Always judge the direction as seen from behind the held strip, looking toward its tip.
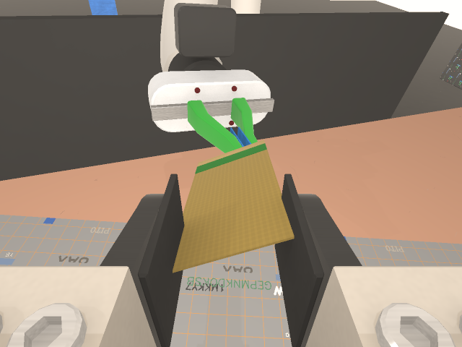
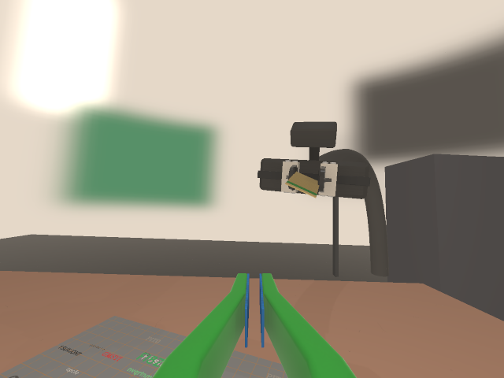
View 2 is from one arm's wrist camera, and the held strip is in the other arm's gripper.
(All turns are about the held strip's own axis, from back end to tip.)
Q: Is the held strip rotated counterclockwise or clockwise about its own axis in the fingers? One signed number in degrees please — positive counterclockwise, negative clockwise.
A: 21
